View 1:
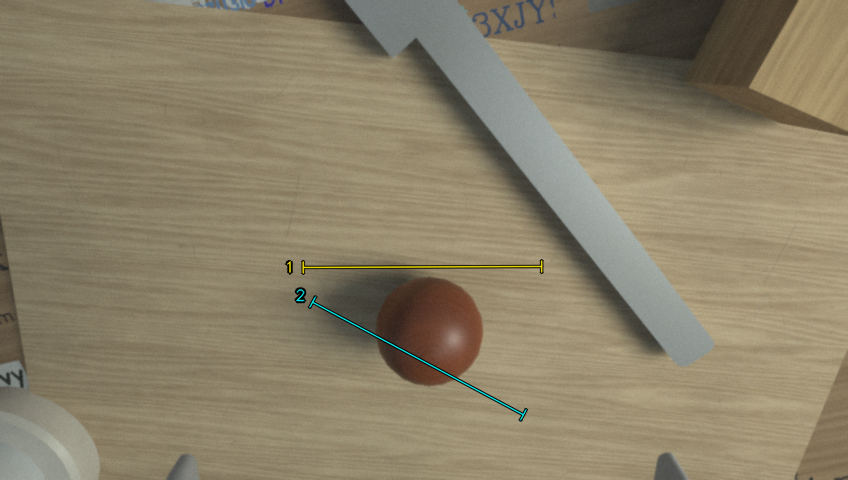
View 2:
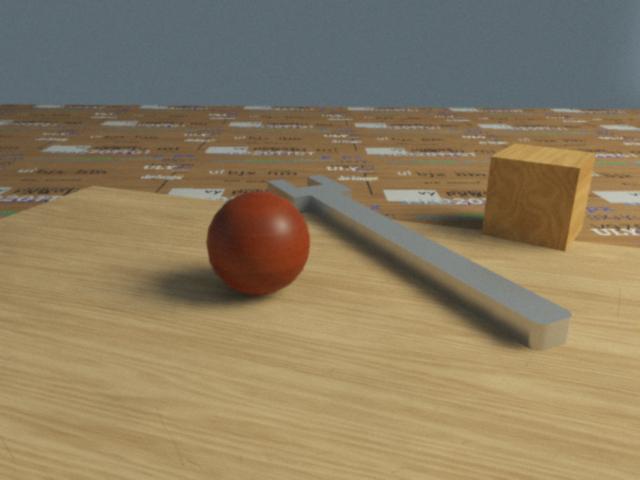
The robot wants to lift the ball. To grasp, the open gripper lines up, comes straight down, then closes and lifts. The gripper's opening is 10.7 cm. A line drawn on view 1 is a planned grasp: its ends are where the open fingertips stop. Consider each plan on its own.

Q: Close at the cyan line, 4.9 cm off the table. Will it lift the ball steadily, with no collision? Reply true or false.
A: false

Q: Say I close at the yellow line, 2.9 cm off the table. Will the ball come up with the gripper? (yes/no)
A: no
